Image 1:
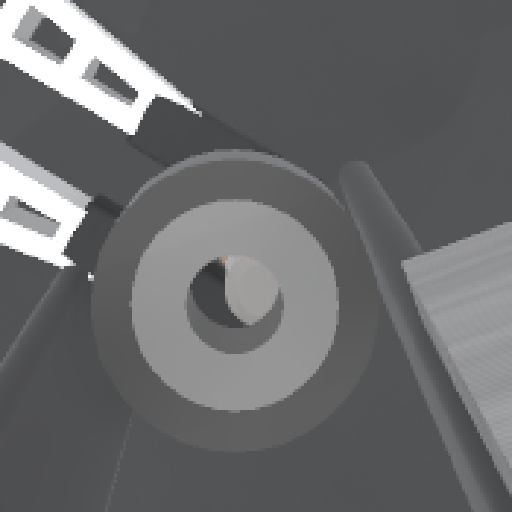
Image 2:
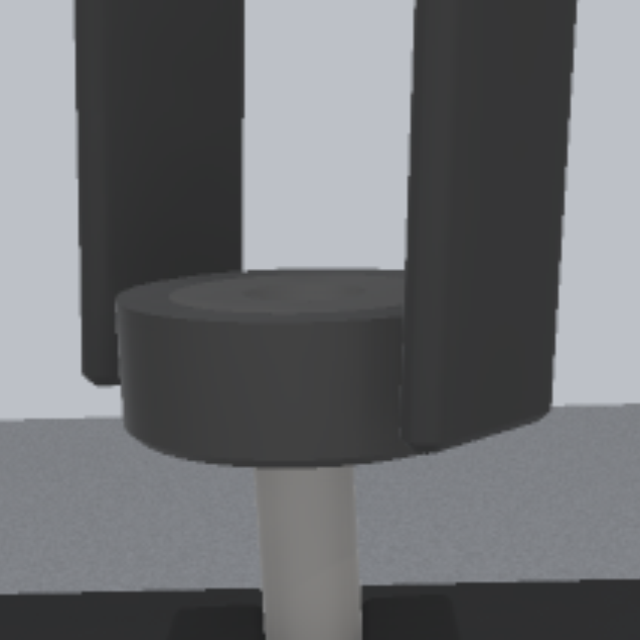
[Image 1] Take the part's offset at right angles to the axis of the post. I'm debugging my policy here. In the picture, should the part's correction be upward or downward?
Downward
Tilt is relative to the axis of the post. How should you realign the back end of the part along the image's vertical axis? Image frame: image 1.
Tilt it up
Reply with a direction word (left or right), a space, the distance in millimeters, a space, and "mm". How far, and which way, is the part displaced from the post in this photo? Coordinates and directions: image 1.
left 3.2 mm
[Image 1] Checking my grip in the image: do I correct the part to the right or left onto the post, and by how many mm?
Right, 3.2 mm
